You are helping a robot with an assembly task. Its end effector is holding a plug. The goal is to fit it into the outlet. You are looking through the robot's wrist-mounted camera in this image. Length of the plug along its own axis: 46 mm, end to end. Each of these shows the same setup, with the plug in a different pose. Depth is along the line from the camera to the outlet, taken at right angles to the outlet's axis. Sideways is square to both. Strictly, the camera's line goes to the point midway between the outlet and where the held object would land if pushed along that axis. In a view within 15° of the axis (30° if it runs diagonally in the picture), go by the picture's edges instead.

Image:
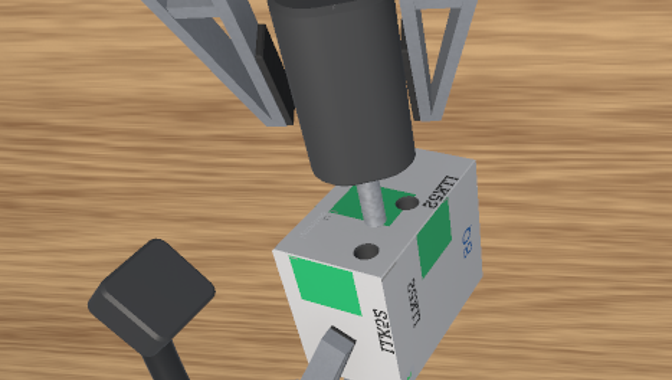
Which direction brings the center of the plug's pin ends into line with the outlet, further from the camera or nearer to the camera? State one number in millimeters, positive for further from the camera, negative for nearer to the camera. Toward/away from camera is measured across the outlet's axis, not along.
4.8
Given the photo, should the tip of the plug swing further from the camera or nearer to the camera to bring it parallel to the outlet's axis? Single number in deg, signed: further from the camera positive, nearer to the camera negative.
-2.9
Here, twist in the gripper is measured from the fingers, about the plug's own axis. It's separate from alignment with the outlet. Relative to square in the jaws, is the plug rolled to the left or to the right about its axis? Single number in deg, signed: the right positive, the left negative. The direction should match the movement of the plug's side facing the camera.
16.2
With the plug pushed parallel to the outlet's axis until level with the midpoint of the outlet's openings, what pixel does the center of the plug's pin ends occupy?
(375, 241)

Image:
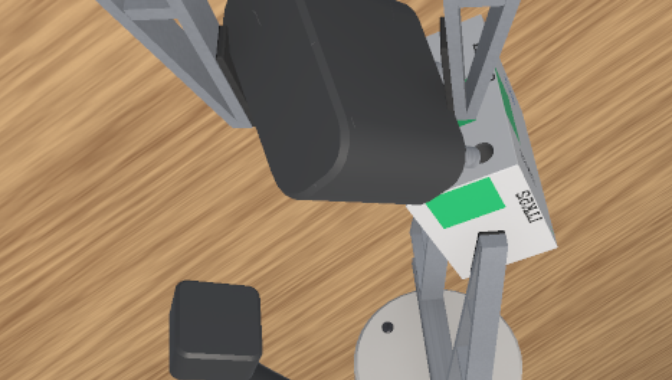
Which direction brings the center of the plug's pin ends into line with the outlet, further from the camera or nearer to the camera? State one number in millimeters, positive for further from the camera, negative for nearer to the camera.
10.8
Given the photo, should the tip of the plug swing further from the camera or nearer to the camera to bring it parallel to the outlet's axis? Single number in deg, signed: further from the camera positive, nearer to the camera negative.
-17.5
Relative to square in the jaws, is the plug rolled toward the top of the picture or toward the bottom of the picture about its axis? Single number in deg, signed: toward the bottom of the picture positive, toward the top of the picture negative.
-22.5
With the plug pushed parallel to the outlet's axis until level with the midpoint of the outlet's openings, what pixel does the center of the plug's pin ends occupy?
(481, 159)

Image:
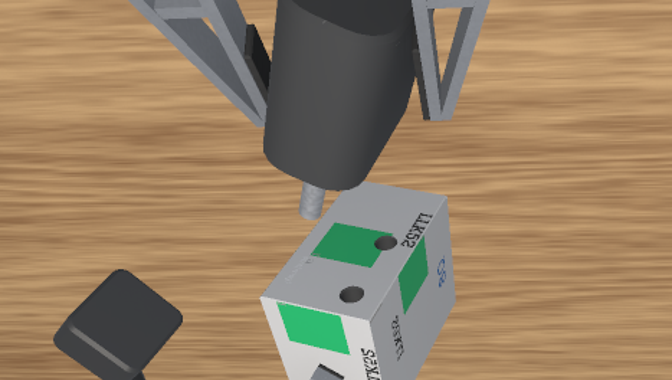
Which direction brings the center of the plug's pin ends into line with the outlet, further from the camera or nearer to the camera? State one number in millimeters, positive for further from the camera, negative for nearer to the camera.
1.3
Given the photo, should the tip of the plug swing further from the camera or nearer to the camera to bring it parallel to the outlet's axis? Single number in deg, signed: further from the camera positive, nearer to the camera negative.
-11.2
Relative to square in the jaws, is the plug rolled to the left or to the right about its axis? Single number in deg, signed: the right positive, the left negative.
-16.0
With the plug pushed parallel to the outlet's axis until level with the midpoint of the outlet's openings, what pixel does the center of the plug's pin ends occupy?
(348, 275)

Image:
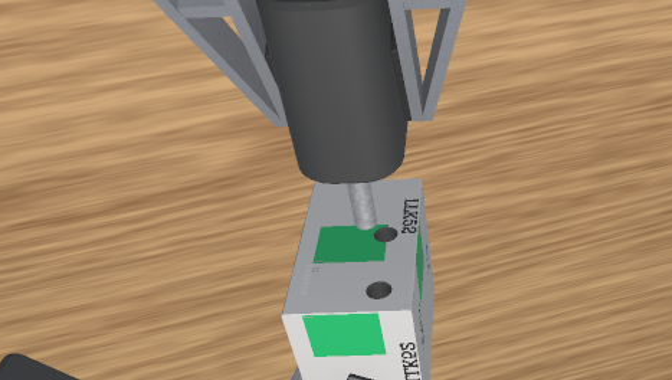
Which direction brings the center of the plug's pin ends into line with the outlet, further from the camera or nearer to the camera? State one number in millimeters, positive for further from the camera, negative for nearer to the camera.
0.0
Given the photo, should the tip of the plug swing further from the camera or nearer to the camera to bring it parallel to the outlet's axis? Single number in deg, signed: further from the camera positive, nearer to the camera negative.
0.0
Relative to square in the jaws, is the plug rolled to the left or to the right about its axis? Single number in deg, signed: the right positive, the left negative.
0.0
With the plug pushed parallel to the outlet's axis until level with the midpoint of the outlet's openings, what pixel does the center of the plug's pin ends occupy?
(382, 261)

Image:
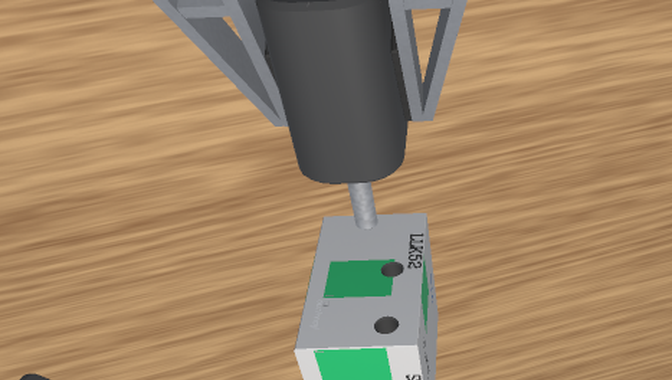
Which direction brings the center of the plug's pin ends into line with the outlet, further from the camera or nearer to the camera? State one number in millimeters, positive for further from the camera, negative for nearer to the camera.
0.1
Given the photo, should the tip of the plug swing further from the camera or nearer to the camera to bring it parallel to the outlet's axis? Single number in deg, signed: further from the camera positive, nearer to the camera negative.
0.0
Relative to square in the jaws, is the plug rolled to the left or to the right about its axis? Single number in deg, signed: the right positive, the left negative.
0.0
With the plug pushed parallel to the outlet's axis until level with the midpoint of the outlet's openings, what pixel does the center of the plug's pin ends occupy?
(389, 296)

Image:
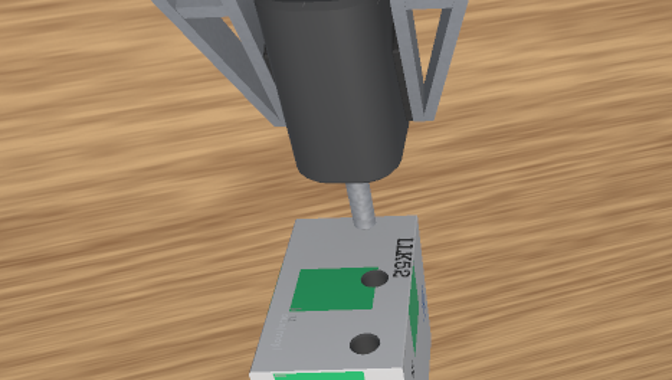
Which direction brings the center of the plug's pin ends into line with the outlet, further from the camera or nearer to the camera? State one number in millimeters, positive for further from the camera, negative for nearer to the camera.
-23.3
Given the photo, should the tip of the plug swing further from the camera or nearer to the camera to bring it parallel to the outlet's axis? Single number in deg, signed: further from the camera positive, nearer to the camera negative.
-3.1
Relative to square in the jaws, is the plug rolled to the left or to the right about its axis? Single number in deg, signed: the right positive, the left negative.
-2.9
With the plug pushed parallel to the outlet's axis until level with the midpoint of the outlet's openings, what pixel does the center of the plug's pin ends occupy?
(378, 237)
